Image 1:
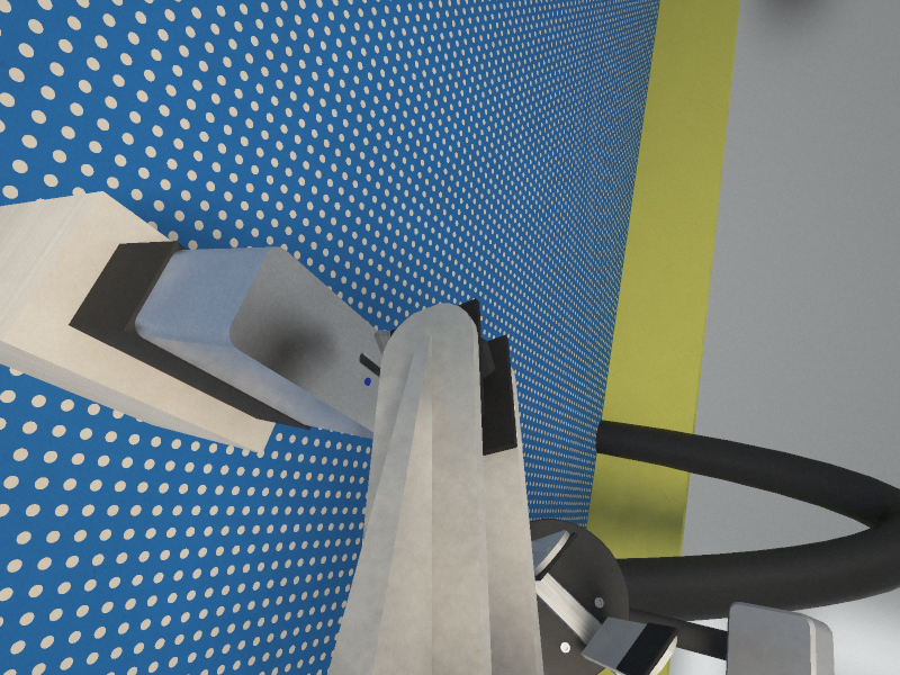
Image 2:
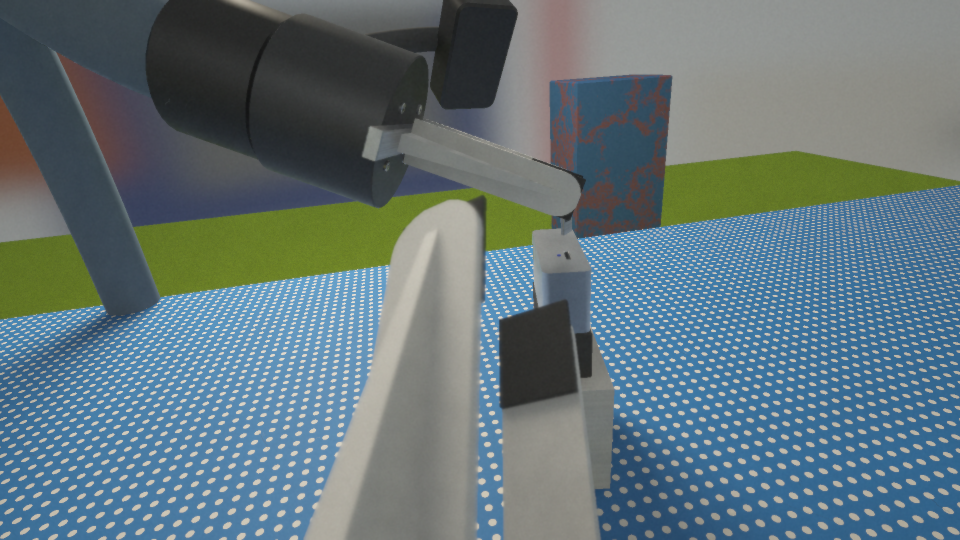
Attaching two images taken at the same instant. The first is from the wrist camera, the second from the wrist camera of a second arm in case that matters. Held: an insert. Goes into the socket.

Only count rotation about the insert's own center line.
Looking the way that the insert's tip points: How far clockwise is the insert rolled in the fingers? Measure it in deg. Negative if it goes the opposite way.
+27

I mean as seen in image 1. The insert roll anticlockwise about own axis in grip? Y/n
no
